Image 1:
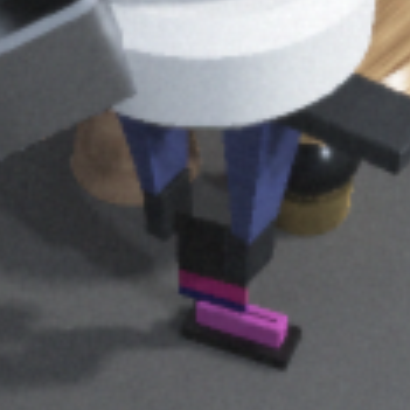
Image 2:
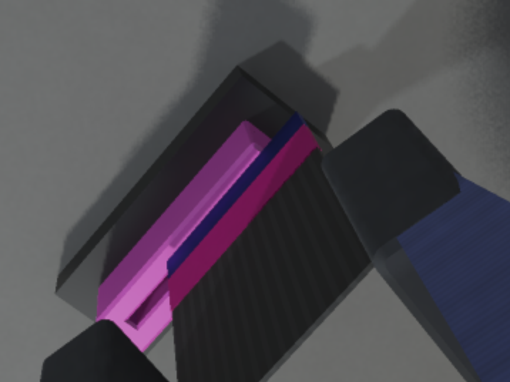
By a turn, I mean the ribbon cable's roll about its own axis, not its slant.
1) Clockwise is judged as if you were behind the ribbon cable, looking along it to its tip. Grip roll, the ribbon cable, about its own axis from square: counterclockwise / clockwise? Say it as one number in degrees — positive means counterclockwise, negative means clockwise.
13
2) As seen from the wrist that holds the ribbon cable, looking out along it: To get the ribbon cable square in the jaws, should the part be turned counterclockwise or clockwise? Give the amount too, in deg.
Clockwise, 13°
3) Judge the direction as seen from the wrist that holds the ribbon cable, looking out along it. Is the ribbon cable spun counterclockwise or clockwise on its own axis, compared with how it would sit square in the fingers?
Counterclockwise
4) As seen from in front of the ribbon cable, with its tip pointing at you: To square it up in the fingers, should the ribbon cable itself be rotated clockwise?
No
